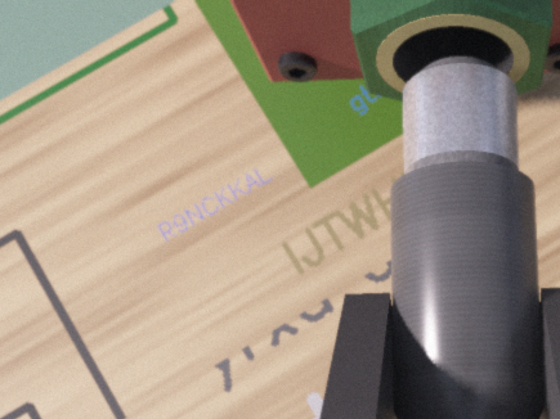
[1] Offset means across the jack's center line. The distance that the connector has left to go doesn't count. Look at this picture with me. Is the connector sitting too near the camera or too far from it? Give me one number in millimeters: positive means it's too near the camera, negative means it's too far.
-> -2 mm

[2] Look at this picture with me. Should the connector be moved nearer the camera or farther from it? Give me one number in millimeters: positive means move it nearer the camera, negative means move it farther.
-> +2 mm

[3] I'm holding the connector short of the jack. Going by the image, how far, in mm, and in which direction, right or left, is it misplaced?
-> 1 mm, right

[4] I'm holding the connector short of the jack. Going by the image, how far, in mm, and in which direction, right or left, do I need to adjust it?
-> 1 mm, left
